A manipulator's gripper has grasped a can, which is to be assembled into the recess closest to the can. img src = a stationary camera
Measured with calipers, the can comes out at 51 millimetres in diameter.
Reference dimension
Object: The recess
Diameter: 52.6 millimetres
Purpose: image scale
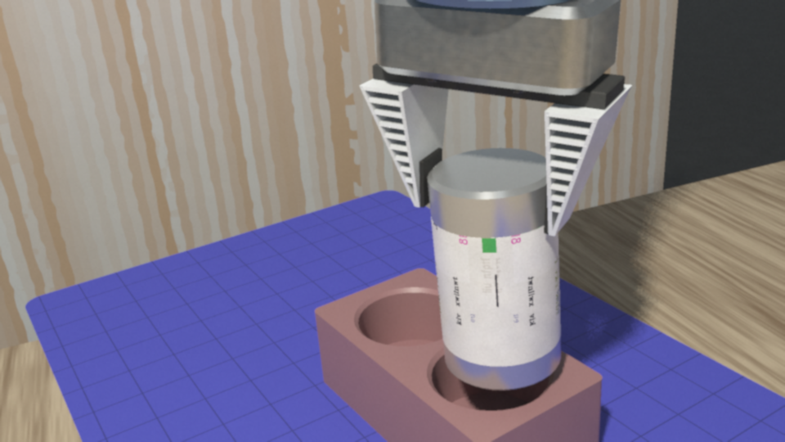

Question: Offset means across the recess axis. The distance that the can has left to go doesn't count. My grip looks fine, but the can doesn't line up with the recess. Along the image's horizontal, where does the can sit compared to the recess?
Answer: To the right of it.
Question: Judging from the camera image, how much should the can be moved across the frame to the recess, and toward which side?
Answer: 6 mm toward the left
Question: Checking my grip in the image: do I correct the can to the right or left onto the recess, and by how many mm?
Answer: Left, 6 mm
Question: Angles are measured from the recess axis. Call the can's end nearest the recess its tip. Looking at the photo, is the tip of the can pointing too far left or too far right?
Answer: It's pointing too far right.
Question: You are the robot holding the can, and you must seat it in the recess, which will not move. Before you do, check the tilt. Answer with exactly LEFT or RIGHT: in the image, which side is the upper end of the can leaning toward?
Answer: LEFT
